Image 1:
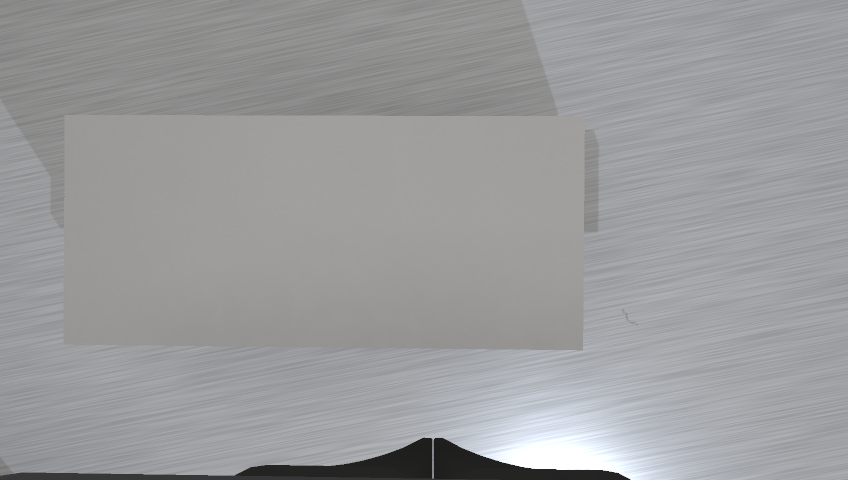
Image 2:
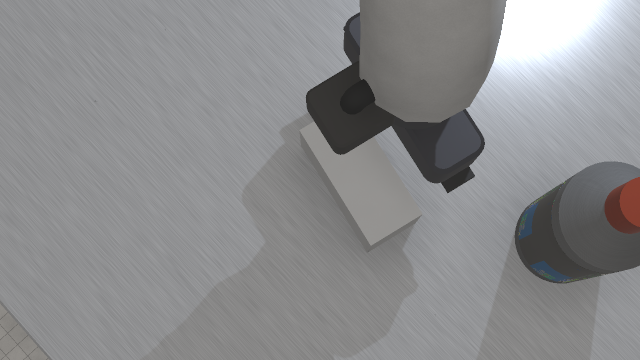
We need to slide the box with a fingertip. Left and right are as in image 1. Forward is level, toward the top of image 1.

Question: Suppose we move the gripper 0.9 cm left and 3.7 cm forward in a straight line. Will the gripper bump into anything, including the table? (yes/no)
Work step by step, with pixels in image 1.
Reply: Path of the gripper's tip: [433, 448] to [393, 283]
Height above the table: 3.1 cm to 3.1 cm
After 2.2 cm, a finger hits the box at [332, 344].
Answer: yes
